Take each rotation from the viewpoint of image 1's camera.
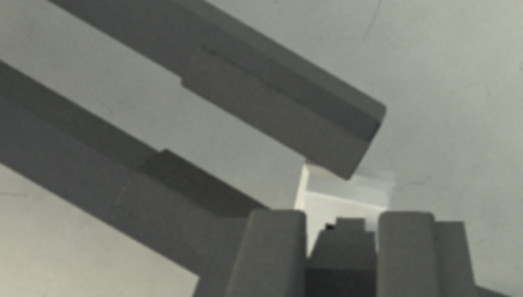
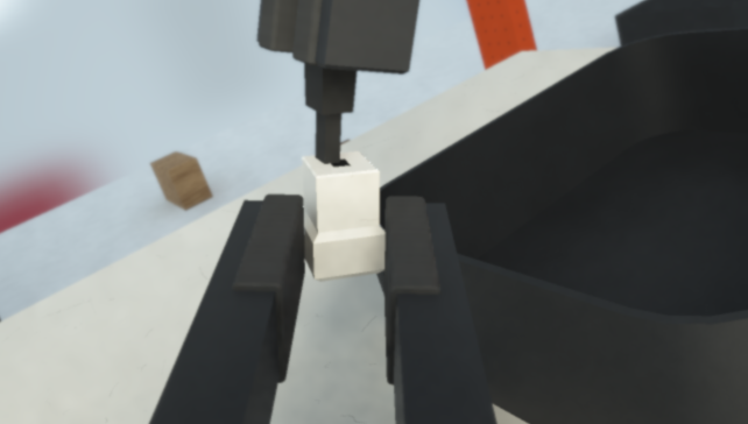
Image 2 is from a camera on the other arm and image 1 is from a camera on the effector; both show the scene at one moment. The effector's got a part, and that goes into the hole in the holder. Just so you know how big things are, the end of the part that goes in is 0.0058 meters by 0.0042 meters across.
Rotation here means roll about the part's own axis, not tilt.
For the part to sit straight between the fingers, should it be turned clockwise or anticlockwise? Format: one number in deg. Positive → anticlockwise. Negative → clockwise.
+0.6
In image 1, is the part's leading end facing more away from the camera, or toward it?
Away
